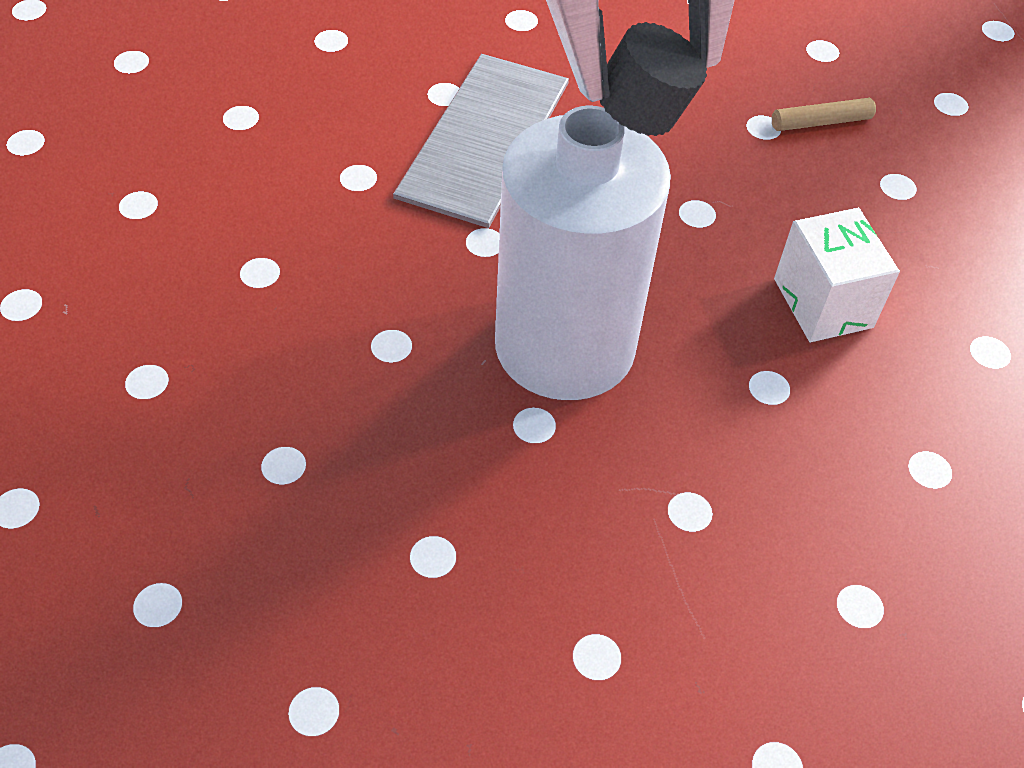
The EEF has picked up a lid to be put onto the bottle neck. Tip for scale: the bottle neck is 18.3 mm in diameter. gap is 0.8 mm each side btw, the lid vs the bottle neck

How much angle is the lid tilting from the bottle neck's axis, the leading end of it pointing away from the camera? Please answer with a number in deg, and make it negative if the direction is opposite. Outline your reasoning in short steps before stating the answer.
Leading end at (635, 102)
10 mm back along its center line: (652, 76)
If it were straight, that would be at (640, 74)
The difference has a component of 1.5 px farther from the camera
At about 2.45 px/mm, that's 1.5 / 2.45 = 0.6 mm
Its top leans asin(0.6 / 10) = 3° that way, so its leading end points closer to the camera
So: -3

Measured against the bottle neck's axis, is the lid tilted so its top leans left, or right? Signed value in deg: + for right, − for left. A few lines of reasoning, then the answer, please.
Leading end at (635, 102)
10 mm back along its center line: (652, 76)
If it were straight, that would be at (640, 74)
The difference has a component of 13.0 px right
At about 3.75 px/mm, that's 13.0 / 3.75 = 3.5 mm
Its top leans asin(3.5 / 10) = 20° that way, so its leading end points left
So: 20

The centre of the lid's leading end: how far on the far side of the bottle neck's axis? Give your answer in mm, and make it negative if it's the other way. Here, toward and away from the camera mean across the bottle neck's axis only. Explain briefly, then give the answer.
Leading end at (635, 102), bottle neck at (591, 127)
Gap along the axis ≈ 6.8 mm
Pushed straight on, it lands at (632, 121)
Its miss has a component of 10.4 px farther from the camera
Scale that way ≈ 2.46 px/mm
Offset = 10.4 / 2.46 = 4.2 mm
So: 4.2
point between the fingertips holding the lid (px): (650, 79)
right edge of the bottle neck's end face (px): (624, 131)
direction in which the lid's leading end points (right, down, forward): [-0.39, 0.54, 0.75]
